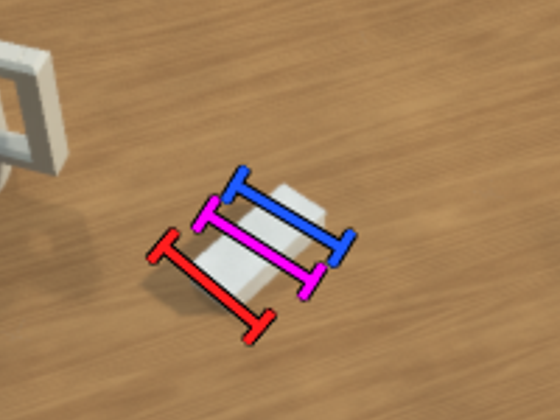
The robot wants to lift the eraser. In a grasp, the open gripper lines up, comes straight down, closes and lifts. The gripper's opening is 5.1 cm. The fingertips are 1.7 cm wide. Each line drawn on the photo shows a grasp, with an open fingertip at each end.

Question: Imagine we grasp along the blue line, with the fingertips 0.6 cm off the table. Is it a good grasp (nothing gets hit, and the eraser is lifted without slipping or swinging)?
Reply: Yes
